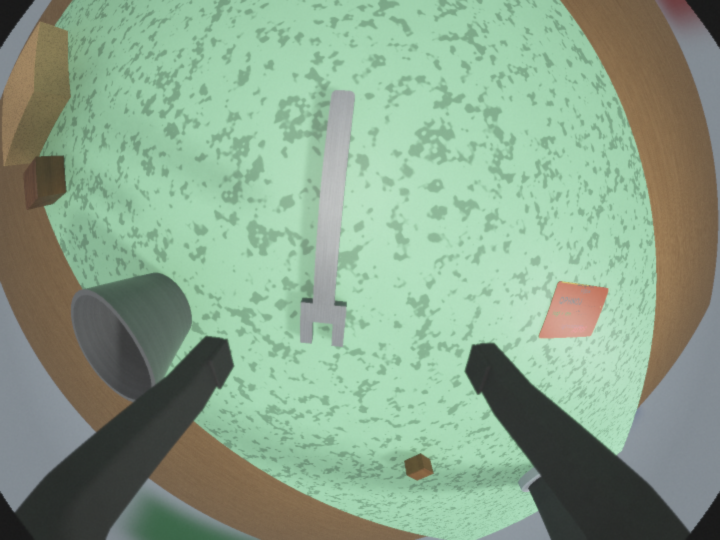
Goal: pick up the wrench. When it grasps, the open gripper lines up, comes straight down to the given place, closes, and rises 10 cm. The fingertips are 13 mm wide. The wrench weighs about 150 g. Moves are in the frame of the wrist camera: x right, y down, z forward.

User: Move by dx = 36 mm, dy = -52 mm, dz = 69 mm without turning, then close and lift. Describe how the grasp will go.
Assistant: A finger hits the wrench on the way in.

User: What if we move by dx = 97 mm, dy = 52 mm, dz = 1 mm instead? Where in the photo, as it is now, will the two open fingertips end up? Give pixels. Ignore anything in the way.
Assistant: [470, 457] and [596, 416]

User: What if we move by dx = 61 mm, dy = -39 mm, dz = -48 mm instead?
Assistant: [442, 218] and [669, 252]
